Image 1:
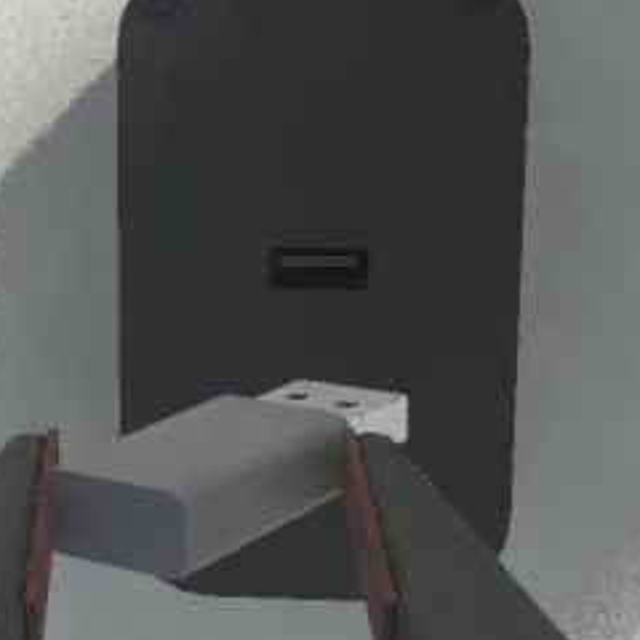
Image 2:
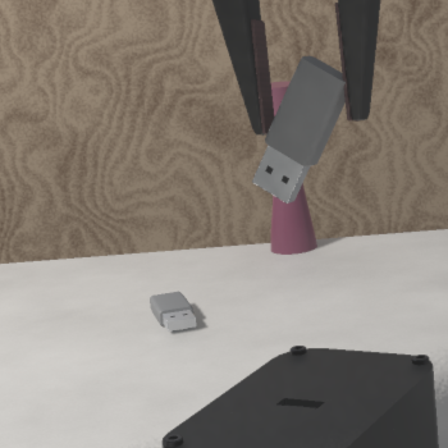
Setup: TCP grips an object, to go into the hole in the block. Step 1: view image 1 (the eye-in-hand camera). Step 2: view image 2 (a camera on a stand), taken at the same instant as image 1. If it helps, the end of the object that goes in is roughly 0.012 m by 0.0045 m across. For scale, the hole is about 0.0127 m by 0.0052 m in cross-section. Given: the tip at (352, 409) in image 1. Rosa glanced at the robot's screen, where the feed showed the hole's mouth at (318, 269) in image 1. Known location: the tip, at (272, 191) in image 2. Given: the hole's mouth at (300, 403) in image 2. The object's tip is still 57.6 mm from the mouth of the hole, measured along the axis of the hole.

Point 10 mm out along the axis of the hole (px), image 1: (314, 278)
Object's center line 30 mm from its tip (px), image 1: (167, 497)
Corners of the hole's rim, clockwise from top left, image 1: (268, 247), (369, 249), (368, 290), (268, 288)
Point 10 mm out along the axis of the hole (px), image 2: (297, 368)
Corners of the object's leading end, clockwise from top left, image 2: (251, 182), (258, 180), (294, 201), (287, 204)
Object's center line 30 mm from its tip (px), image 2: (316, 94)
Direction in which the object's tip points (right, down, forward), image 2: [-0.40, 0.86, 0.31]
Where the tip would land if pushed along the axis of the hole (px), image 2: (291, 392)
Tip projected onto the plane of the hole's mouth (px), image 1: (366, 323)
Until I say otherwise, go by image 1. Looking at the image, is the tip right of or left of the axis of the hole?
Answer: Right
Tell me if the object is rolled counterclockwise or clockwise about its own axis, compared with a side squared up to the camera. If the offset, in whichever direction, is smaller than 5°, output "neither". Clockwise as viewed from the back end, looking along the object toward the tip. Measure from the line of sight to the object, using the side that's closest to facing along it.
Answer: Clockwise
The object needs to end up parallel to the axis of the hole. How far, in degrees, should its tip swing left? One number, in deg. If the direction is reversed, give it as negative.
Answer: +29
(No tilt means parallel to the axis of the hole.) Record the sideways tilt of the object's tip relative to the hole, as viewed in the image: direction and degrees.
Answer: Right, 29°
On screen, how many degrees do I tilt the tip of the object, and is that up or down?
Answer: 5°, down
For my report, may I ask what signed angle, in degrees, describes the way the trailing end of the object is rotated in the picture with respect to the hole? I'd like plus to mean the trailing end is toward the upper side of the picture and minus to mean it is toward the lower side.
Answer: -5°
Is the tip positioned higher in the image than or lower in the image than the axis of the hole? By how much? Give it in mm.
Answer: Lower, 6.8 mm
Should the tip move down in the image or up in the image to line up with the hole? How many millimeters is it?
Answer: Up, 6.8 mm
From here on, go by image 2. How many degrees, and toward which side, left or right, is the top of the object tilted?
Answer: 28 degrees, right
